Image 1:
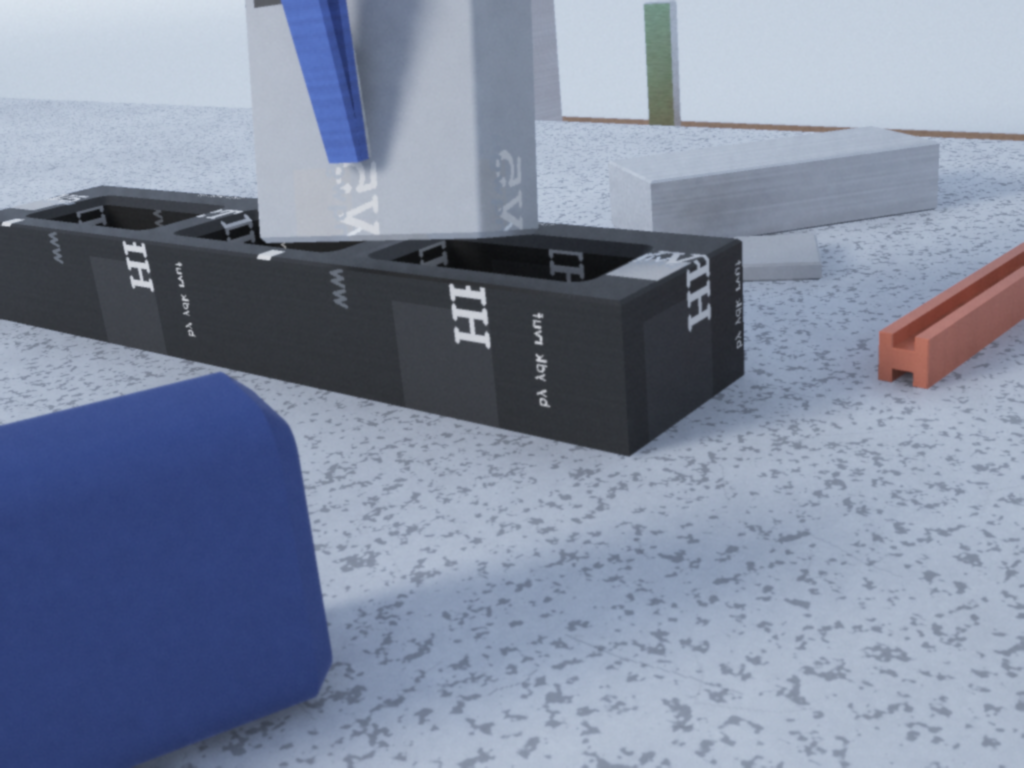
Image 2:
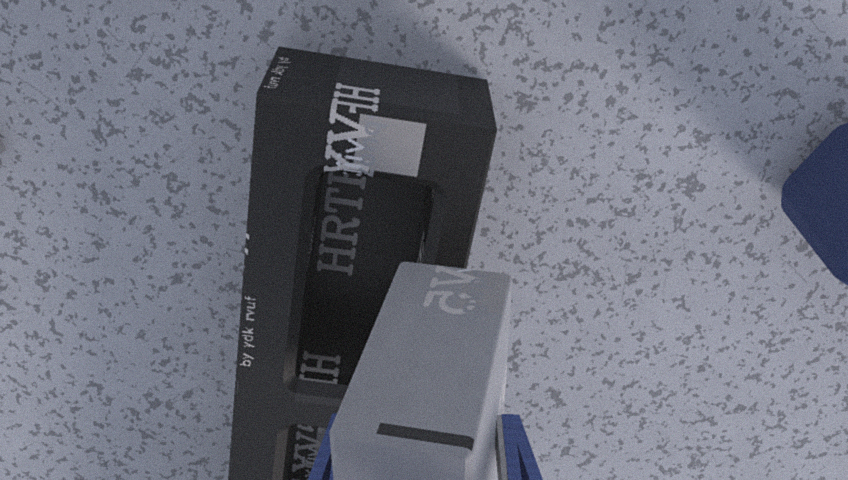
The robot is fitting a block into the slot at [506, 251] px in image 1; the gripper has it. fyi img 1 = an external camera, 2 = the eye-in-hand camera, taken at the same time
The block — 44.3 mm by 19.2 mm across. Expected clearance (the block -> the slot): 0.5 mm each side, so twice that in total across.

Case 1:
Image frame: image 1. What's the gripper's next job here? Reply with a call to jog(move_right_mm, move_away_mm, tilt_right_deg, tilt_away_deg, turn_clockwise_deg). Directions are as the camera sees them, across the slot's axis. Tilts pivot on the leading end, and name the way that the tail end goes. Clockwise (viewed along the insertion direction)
jog(18.4, 8.5, -4, -12, 9)
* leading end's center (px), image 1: [397, 238]
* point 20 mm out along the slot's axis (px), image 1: [496, 138]
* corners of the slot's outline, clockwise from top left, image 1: [374, 255], [446, 229], [646, 248], [580, 279]
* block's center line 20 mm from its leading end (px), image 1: [391, 116]
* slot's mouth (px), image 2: [360, 294]
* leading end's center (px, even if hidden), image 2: [454, 365]
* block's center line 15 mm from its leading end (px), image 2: [437, 423]
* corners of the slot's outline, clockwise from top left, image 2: [317, 174], [436, 192], [396, 398], [292, 385]
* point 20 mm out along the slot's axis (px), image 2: [352, 363]
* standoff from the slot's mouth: 6.4 mm
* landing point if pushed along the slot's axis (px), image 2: [452, 344]
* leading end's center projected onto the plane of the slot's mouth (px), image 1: [402, 275]
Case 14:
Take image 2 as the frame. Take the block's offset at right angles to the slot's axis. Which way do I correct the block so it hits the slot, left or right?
left
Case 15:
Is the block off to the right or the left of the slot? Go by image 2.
It's off to the right.
